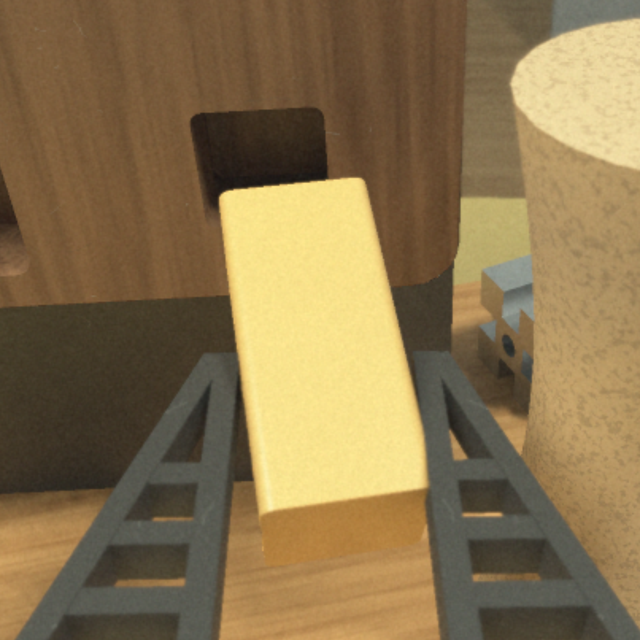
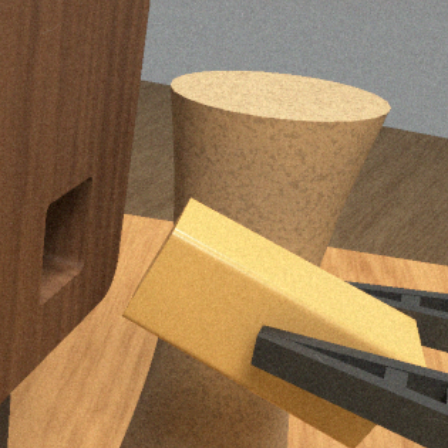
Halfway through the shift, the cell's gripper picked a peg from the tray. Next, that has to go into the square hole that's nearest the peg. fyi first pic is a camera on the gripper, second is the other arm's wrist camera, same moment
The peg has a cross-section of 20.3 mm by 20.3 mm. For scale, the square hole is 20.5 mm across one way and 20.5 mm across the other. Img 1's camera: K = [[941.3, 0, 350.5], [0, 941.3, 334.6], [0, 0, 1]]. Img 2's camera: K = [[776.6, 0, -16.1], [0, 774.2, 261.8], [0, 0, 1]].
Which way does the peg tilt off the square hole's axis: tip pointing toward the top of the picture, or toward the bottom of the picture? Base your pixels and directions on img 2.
Up

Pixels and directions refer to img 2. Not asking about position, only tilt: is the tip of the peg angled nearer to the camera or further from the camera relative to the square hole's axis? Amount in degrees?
Nearer, 16°

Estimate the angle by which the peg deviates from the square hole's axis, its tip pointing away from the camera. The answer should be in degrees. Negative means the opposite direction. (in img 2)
-16

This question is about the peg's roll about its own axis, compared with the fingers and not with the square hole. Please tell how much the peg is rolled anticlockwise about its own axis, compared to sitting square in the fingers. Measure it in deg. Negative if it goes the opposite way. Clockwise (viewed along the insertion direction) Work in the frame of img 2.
-2

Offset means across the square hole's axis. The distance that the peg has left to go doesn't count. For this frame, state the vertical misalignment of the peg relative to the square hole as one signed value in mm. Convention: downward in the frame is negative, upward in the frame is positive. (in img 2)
+1.3 mm

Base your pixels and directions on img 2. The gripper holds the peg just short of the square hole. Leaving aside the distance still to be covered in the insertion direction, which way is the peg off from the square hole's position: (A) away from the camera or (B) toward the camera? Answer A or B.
A

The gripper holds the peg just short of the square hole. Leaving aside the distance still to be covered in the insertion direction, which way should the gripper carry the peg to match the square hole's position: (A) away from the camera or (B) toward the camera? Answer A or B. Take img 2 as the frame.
B

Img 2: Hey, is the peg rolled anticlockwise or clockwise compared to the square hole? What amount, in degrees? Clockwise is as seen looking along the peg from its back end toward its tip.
Clockwise, 3°
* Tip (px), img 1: (293, 229)
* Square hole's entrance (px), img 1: (262, 170)
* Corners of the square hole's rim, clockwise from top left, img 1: (187, 113), (323, 106), (331, 222), (207, 228)
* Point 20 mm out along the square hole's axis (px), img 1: (256, 240)
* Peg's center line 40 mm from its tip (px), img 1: (338, 486)
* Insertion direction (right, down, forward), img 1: [-0.03, -0.63, 0.78]
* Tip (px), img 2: (156, 255)
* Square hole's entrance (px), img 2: (66, 239)
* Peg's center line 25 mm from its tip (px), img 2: (278, 324)
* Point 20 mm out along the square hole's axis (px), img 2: (167, 266)
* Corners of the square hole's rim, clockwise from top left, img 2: (46, 206), (93, 174), (83, 268), (39, 307)
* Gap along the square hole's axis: 16.3 mm
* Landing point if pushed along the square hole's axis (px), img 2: (77, 235)
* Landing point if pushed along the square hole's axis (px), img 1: (295, 173)
